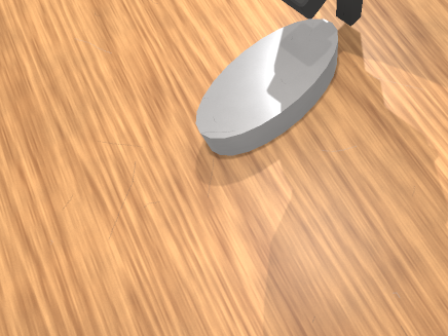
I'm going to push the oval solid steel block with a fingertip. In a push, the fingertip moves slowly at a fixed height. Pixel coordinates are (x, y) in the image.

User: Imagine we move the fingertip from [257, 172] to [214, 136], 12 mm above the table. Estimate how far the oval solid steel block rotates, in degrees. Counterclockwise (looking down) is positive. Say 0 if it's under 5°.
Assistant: -19
